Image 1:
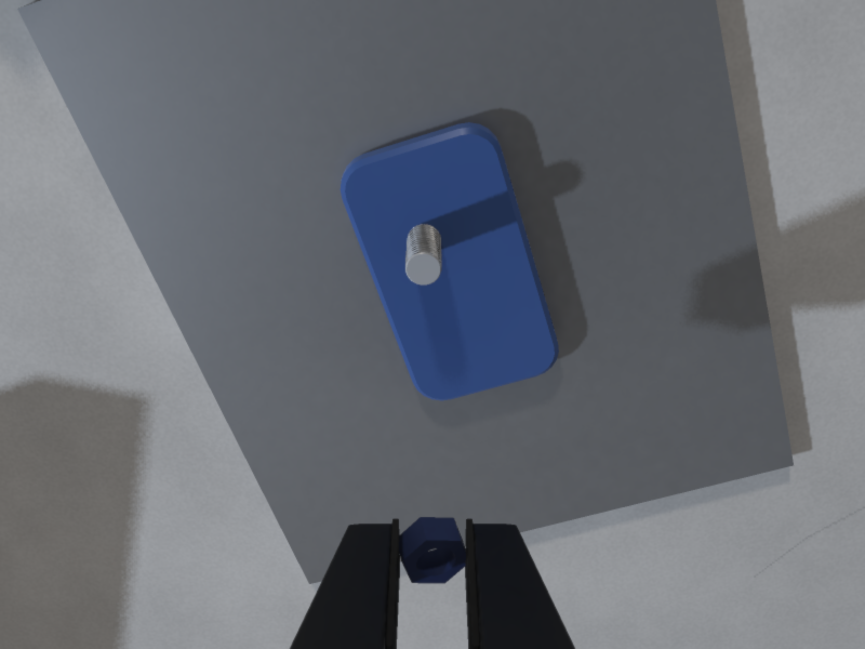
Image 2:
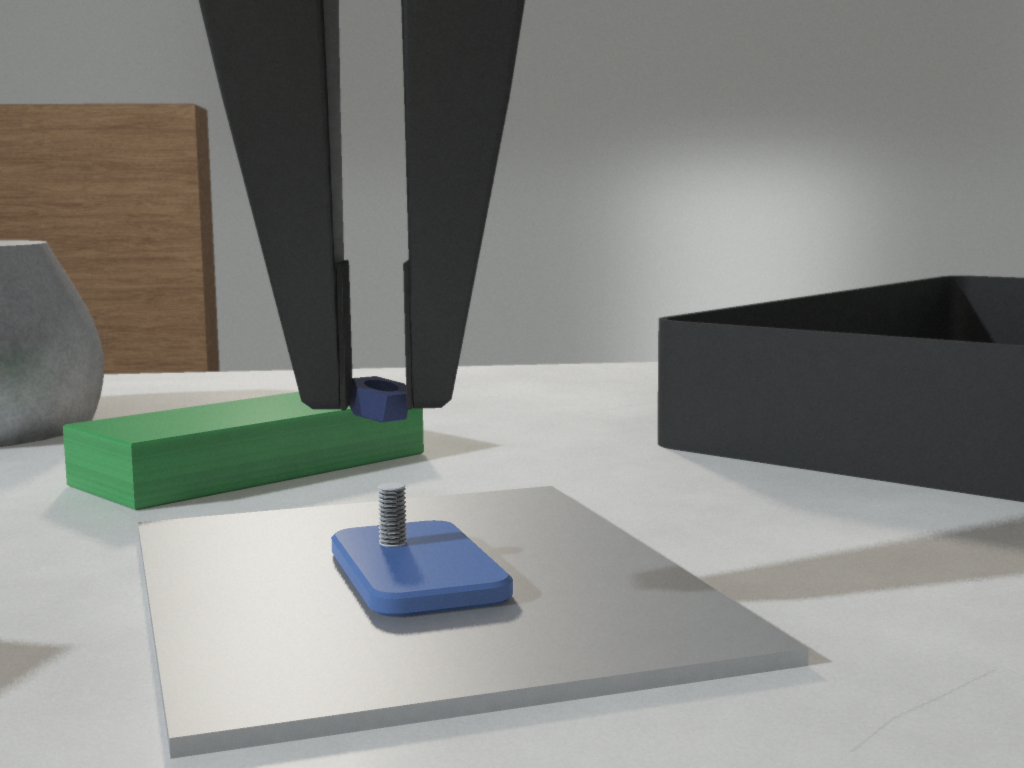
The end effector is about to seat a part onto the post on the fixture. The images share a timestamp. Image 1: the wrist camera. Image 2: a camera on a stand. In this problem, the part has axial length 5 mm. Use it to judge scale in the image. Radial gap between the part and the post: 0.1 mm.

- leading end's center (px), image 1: (429, 537)
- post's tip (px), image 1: (423, 269)
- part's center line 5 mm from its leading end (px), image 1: (435, 561)
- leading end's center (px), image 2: (376, 412)
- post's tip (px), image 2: (391, 485)
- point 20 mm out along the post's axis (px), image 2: (389, 391)
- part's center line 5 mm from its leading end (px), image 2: (381, 386)
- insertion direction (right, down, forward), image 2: [0.01, 0.99, 0.16]
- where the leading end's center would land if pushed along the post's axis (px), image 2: (380, 532)
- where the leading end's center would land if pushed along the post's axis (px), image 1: (429, 455)
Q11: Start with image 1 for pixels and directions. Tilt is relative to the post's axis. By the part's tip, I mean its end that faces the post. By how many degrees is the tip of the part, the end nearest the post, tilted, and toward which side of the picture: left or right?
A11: 12° to the left
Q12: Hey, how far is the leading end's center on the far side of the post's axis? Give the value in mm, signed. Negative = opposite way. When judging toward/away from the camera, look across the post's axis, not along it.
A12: 37
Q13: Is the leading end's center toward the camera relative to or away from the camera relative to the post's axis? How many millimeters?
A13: 37 mm away
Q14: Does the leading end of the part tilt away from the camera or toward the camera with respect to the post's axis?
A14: toward
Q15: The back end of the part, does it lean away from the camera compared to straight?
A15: Yes
